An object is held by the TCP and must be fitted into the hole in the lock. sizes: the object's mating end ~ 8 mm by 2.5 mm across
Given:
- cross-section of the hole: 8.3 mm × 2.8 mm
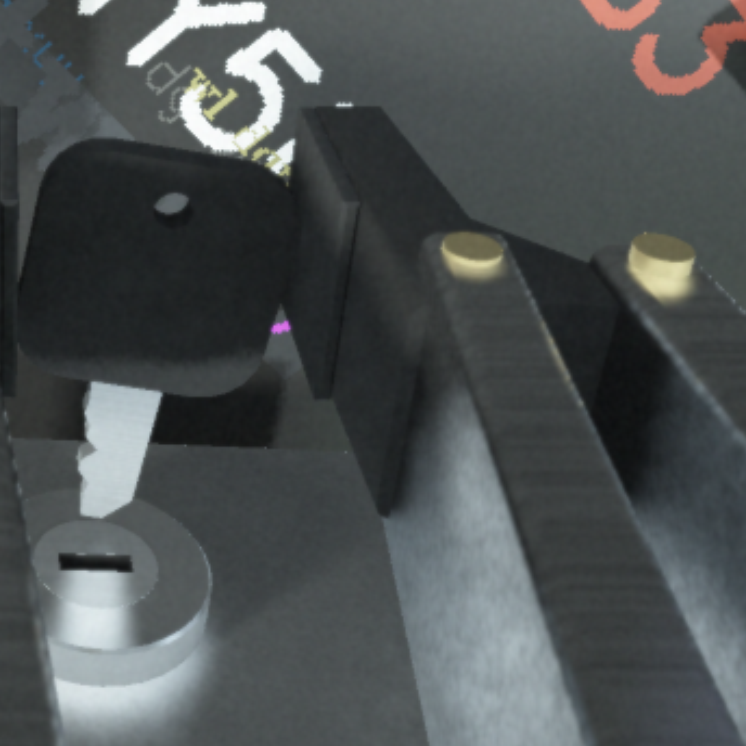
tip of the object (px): (90, 509)
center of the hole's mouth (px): (95, 562)
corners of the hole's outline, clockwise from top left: (58, 552), (130, 555), (133, 572), (59, 570)
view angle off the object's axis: 53°
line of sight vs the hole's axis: 48°
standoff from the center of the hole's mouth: 3.1 mm
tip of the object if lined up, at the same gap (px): (98, 541)
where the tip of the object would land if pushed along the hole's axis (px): (88, 530)
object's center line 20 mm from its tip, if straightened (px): (108, 365)
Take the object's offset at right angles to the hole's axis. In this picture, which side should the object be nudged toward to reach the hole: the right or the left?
It should be nudged toward the right.
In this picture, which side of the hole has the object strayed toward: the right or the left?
It has strayed toward the left.
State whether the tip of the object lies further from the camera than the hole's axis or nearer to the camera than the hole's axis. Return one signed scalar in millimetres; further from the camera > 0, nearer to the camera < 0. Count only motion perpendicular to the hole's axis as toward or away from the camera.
5.2
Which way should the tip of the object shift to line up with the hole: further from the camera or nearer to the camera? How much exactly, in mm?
5.2 mm nearer
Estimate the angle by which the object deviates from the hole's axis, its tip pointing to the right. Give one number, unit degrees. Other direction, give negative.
-6
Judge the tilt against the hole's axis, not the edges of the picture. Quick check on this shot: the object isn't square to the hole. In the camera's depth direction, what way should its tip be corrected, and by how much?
Away from the camera, 3°
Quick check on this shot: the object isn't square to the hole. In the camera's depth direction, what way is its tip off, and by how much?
Toward the camera, 3°
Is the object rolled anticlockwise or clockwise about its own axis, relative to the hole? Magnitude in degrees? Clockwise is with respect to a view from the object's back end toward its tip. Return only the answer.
1° clockwise
